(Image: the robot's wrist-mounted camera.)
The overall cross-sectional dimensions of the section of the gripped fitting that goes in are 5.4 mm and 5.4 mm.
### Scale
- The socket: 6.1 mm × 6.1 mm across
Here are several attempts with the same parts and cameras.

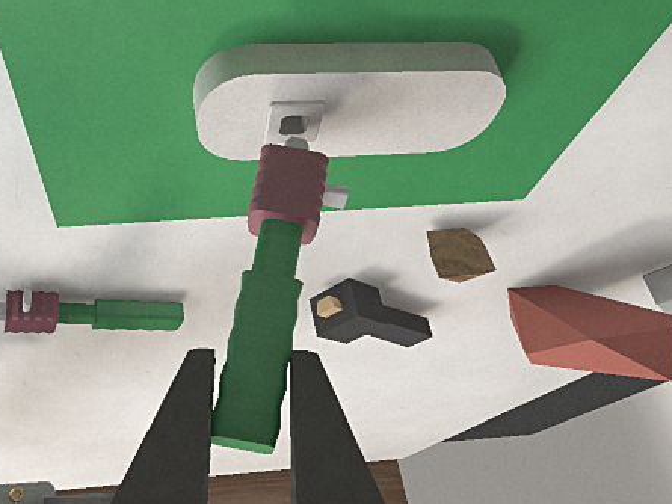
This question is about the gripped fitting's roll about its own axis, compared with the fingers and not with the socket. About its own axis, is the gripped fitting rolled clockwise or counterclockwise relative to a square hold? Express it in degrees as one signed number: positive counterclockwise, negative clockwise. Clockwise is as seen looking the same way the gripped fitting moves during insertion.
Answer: -3
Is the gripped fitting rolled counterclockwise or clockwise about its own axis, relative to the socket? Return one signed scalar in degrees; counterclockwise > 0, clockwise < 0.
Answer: 2
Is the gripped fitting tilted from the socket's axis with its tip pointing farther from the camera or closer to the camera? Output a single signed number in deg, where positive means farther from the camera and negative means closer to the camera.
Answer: 4
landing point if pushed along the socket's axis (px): (295, 132)

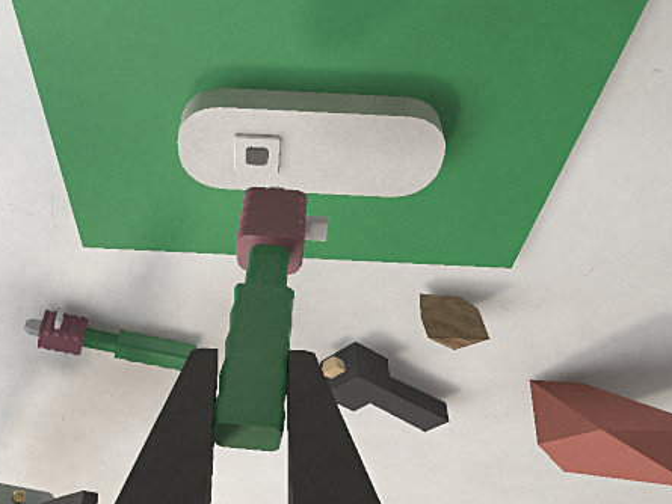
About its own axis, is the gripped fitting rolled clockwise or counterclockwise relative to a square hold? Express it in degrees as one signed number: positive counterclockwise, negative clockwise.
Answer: 0
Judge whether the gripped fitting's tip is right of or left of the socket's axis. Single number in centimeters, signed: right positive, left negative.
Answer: 0.6
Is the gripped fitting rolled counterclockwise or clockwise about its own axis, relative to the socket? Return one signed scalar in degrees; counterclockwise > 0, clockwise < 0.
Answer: 0
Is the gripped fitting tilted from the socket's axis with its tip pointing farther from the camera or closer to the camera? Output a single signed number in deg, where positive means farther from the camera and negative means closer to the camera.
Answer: 5
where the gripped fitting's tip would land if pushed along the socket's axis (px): (278, 145)

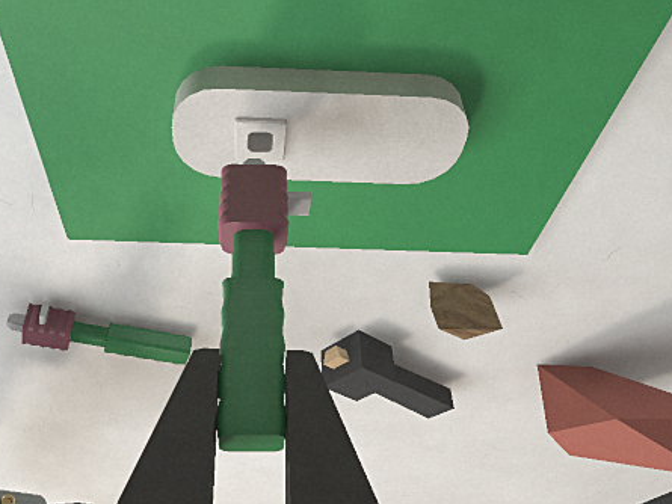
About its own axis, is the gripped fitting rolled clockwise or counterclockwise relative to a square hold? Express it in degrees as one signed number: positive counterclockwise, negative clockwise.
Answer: 0
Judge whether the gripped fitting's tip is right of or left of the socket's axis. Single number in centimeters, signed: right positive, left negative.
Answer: -0.1
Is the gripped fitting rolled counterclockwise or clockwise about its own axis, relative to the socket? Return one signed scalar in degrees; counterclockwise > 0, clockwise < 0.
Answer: 1
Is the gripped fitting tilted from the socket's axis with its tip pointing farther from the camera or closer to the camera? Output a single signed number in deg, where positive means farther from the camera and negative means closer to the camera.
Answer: -1
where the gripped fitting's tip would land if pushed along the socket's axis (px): (254, 142)

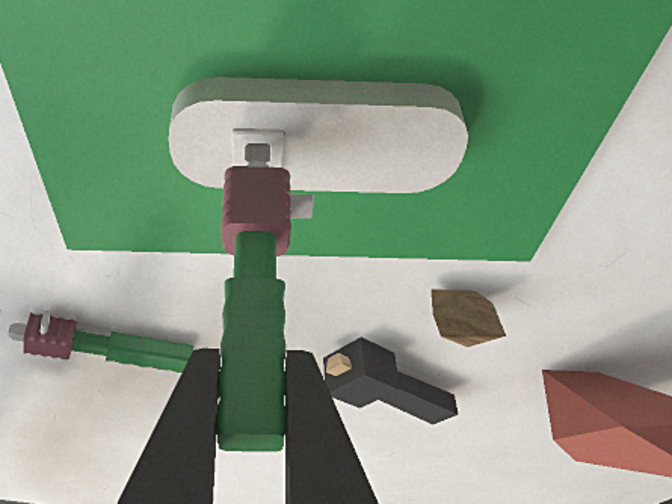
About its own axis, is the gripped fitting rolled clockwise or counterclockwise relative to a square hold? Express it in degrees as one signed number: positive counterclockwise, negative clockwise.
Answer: 0
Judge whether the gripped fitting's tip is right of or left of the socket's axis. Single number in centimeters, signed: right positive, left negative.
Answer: 0.0
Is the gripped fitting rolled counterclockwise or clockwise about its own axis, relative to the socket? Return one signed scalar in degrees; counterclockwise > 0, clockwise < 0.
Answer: 0
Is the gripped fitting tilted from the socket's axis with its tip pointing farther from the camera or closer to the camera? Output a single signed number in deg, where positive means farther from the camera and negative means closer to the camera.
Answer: 0
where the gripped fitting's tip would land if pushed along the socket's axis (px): (258, 153)

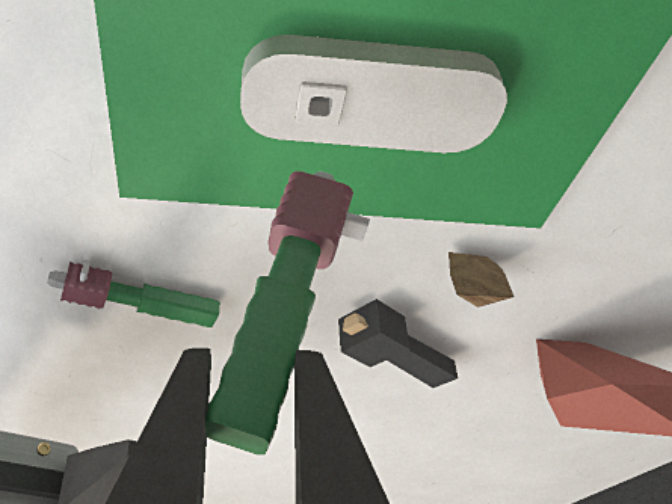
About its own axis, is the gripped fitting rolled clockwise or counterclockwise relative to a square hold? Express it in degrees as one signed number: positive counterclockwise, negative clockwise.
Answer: -5
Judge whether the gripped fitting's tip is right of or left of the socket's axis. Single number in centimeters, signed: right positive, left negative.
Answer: 0.0
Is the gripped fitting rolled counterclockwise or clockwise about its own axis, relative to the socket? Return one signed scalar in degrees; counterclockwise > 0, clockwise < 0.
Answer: -1
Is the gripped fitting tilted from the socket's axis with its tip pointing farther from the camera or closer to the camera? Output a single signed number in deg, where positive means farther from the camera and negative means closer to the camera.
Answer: 4
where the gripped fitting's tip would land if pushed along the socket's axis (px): (319, 100)

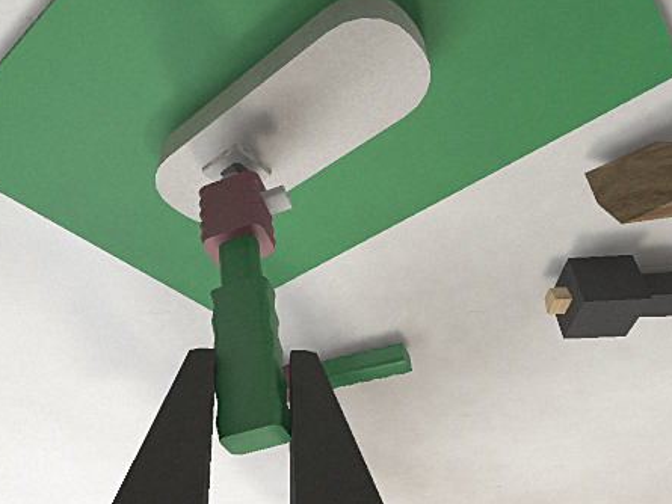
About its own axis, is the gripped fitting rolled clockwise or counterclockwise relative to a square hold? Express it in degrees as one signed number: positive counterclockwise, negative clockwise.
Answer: 22
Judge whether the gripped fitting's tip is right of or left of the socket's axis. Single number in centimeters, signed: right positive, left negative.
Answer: -0.1
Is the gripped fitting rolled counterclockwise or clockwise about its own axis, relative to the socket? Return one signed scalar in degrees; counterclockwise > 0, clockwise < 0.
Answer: -23
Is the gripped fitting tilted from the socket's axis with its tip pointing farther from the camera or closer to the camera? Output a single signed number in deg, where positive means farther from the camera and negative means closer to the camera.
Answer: 4
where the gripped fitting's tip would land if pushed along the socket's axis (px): (233, 177)

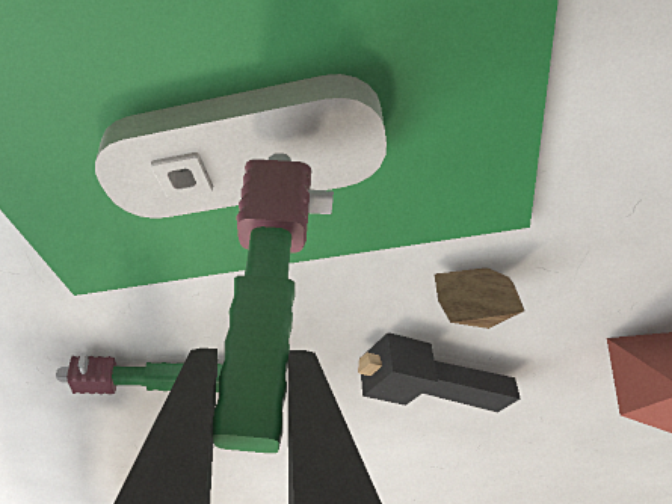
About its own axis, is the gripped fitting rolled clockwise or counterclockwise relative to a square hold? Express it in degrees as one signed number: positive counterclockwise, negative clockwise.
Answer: 3
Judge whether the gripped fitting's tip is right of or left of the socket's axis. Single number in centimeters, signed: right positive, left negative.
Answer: 2.3
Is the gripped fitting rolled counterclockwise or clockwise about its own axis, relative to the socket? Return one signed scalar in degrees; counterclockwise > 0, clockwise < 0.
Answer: -14
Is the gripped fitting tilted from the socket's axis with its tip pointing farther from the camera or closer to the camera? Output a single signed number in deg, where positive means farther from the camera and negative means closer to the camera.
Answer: -4
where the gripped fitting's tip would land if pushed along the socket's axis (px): (280, 150)

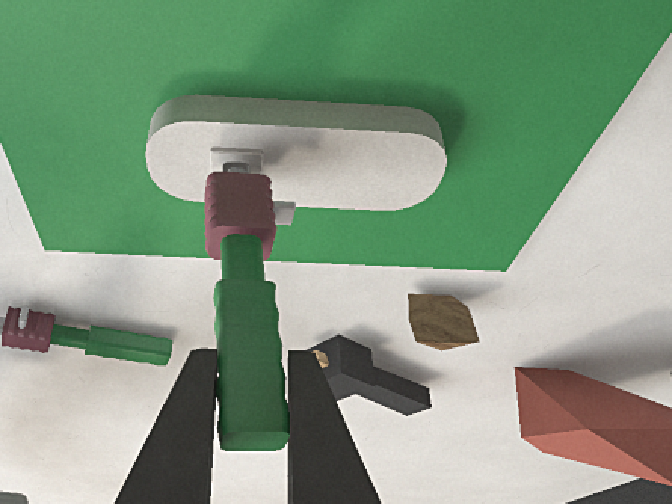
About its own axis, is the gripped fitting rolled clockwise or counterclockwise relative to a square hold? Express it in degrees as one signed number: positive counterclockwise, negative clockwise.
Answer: -8
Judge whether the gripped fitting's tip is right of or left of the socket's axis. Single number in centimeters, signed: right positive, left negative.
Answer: 0.0
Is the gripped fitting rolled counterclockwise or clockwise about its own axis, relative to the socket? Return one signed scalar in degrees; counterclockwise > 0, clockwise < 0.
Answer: -6
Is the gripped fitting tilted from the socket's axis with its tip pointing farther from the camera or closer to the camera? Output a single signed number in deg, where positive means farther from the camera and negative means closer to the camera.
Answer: 6
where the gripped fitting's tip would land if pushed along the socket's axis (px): (236, 172)
